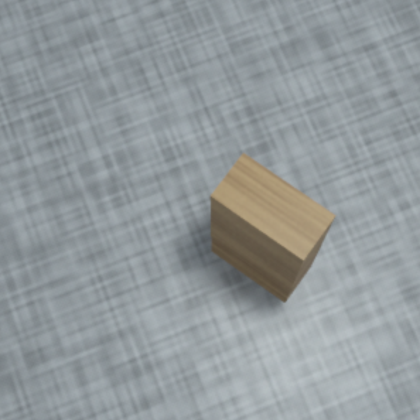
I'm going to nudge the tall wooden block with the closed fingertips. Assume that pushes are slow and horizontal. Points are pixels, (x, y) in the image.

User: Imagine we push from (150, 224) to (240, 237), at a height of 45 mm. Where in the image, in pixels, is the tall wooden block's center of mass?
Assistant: (266, 235)

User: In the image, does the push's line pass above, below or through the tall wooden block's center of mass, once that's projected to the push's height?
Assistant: Through it

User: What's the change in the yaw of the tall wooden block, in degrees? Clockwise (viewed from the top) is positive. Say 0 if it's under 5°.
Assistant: 0
